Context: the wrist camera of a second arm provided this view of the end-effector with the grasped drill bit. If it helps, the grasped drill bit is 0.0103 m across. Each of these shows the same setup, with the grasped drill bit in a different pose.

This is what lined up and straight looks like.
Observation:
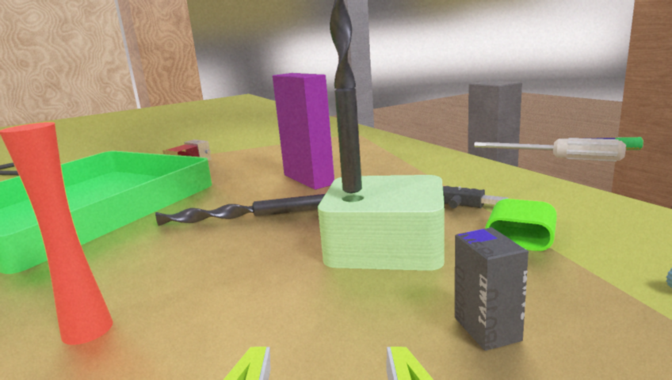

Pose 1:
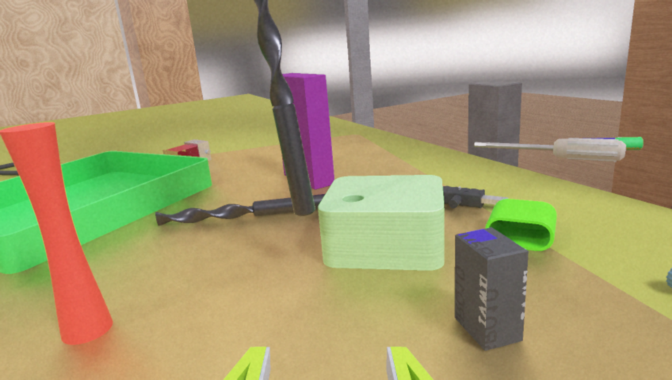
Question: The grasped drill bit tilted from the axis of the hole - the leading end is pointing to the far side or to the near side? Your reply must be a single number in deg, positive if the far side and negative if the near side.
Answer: -4.5

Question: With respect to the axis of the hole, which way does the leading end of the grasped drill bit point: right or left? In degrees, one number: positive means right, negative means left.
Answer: 5.5

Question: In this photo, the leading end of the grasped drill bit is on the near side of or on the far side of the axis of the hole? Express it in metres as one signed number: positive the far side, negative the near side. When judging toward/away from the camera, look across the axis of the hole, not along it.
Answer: -0.018

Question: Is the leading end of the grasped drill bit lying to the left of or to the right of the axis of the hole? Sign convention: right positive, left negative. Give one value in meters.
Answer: -0.024

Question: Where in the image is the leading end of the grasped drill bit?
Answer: (305, 213)

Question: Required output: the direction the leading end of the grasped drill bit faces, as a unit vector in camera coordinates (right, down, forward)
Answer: [0.18, 0.95, 0.24]

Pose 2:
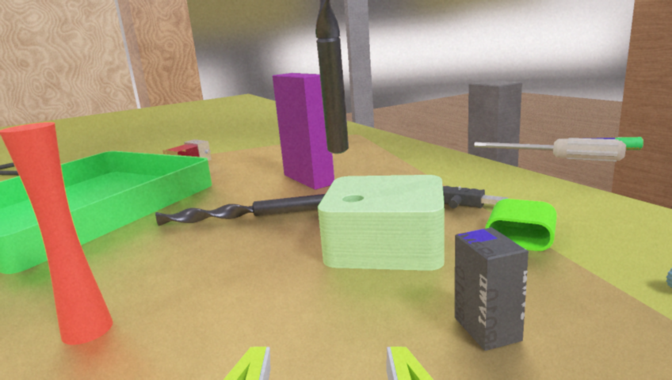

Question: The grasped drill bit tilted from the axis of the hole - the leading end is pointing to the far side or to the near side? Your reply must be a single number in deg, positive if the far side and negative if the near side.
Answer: 9.4

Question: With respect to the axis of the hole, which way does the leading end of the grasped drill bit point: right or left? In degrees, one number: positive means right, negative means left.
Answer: 0.4

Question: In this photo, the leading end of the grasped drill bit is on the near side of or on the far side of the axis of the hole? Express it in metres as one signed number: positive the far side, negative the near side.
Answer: -0.010

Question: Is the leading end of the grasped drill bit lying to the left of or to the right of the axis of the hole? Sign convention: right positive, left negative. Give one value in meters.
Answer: -0.005

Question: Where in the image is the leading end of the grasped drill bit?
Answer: (338, 150)

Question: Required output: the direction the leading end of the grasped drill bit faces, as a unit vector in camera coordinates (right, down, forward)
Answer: [0.09, 0.88, 0.46]

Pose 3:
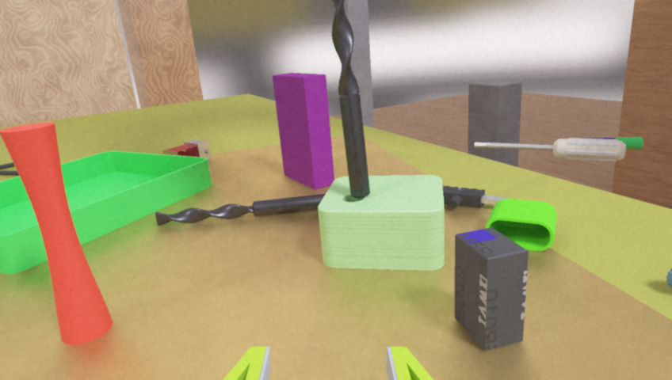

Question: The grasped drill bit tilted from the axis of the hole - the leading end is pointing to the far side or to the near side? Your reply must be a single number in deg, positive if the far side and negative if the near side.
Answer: -2.9

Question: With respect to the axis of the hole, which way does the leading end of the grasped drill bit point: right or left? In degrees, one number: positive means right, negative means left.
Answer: 2.6

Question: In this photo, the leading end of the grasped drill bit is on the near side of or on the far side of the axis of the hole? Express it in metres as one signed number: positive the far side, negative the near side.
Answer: 0.002

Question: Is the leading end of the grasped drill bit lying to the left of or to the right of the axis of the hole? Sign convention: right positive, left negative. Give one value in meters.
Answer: 0.004

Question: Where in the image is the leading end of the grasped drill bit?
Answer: (360, 195)

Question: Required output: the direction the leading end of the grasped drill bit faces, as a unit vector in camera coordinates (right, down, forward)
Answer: [0.13, 0.96, 0.26]

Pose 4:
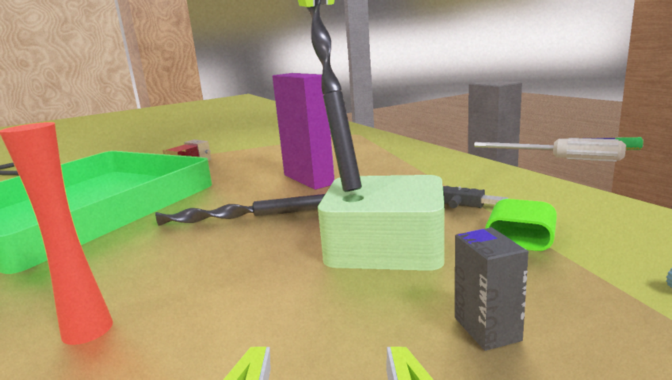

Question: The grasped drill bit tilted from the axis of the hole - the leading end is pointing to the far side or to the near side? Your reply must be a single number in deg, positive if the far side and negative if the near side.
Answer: -17.7

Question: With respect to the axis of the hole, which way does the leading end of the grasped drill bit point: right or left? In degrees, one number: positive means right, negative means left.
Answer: 7.8

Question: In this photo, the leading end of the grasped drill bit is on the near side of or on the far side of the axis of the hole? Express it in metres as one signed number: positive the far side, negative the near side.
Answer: 0.003

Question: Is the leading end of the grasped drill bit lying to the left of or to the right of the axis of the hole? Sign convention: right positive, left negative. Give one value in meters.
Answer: 0.000

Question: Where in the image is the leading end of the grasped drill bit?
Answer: (352, 190)

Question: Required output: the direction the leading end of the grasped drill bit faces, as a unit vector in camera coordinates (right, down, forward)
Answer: [0.21, 0.98, 0.00]

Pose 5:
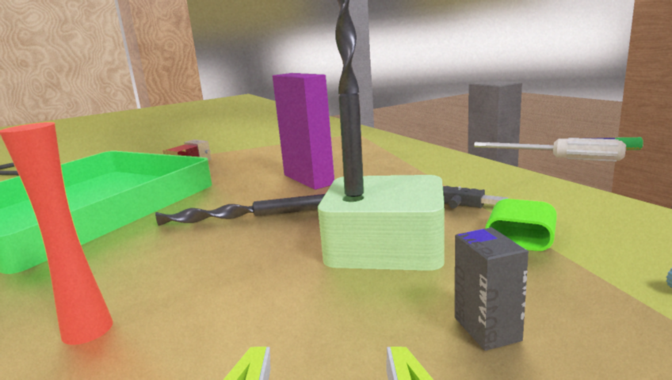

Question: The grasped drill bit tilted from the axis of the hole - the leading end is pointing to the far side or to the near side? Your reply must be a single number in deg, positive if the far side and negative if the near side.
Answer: -5.1

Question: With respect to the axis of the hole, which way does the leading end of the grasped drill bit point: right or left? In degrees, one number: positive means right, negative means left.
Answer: -0.9

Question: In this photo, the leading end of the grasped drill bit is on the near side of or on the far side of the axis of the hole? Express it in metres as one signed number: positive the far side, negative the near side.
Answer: 0.003

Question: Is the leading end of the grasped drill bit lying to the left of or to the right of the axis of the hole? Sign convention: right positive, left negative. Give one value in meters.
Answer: 0.001

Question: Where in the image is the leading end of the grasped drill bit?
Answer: (354, 194)

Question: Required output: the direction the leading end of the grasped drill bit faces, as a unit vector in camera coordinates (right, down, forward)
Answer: [0.07, 0.97, 0.23]

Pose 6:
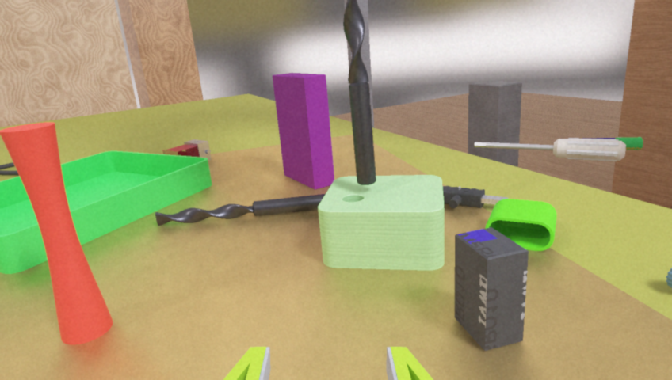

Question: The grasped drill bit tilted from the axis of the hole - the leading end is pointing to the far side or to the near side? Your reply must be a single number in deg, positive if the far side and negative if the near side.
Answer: -3.0

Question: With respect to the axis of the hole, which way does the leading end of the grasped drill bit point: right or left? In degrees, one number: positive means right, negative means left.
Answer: 1.1

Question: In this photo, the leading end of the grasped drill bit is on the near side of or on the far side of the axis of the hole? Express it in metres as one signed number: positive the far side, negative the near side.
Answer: 0.008

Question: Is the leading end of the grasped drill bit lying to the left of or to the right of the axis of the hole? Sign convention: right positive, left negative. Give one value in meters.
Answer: 0.008

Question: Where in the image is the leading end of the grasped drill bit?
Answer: (366, 183)

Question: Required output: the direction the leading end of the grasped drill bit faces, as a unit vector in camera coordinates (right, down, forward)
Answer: [0.10, 0.96, 0.26]

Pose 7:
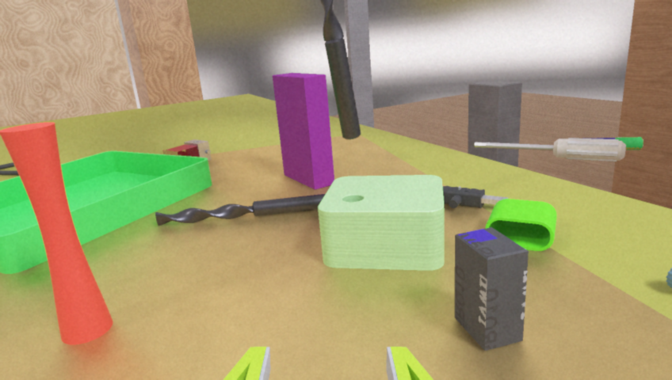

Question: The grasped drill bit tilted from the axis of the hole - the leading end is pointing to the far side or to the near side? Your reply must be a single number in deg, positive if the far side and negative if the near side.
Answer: 5.5

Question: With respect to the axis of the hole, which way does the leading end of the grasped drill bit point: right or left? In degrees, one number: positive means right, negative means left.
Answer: 6.2

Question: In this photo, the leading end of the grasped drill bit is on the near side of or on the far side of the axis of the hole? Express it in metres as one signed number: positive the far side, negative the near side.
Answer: 0.024

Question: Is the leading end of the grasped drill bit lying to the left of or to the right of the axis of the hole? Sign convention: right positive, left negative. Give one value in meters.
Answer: 0.002

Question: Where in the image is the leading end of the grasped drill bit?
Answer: (352, 136)

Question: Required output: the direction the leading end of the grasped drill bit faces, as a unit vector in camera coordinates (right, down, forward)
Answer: [0.19, 0.90, 0.39]
